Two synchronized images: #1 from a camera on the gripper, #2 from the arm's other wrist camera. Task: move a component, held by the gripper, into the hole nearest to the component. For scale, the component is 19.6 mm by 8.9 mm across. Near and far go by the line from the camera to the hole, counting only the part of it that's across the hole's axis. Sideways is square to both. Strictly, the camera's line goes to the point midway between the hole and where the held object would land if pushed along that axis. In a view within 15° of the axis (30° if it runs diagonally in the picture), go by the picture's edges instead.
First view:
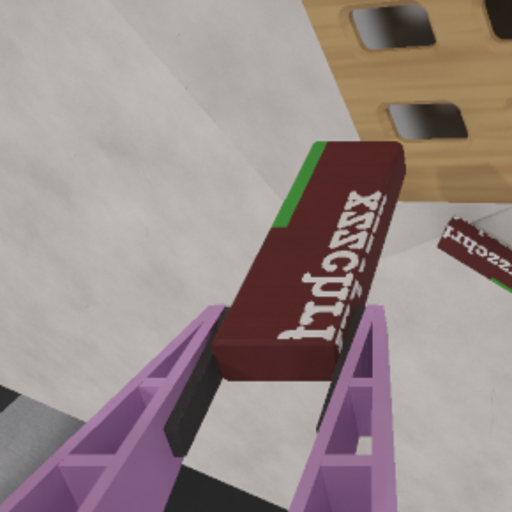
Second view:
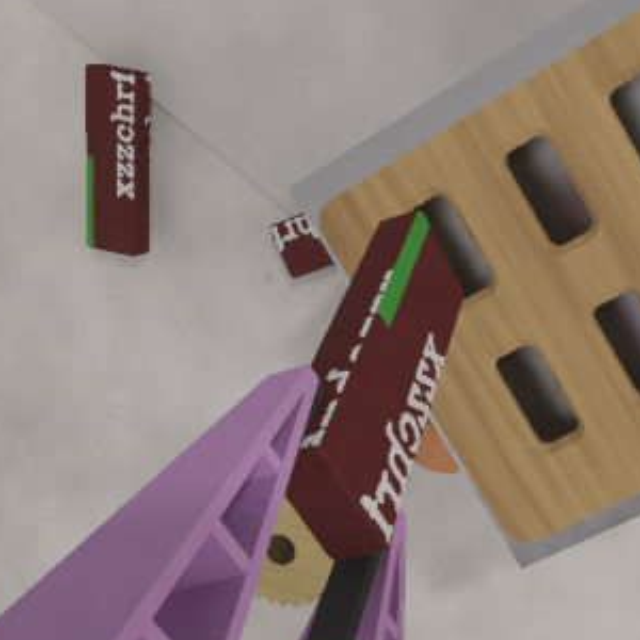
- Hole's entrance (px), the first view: (423, 126)
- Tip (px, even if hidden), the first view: (360, 157)
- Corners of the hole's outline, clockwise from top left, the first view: (379, 108), (454, 106), (467, 145), (394, 146)
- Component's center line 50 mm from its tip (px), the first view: (300, 306)
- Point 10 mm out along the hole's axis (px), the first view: (402, 148)
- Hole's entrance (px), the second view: (446, 250)
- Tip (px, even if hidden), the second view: (422, 259)
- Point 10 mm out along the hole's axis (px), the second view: (426, 260)
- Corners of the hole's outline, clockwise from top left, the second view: (398, 216), (439, 191), (493, 283), (452, 307)
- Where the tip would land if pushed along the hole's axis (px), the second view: (471, 235)
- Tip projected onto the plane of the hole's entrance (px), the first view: (414, 103)
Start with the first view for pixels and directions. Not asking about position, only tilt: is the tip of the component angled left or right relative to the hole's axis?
Left
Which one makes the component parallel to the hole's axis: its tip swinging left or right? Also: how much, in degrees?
Right, 12°
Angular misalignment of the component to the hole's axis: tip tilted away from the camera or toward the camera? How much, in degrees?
Away, 18°
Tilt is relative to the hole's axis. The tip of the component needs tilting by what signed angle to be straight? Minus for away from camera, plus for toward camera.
+18°
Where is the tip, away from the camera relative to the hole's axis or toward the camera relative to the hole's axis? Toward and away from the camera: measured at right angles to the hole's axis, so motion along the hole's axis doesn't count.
Toward
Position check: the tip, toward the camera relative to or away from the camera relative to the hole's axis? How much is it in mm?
Toward, 4 mm
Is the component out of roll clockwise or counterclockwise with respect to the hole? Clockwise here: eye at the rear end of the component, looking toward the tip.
Clockwise
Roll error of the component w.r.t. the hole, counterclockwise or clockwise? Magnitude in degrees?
Clockwise, 13°
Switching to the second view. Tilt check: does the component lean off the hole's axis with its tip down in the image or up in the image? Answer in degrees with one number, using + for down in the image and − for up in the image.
-21
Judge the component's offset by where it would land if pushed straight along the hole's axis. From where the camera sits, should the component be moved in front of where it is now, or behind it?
behind
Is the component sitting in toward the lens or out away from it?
in
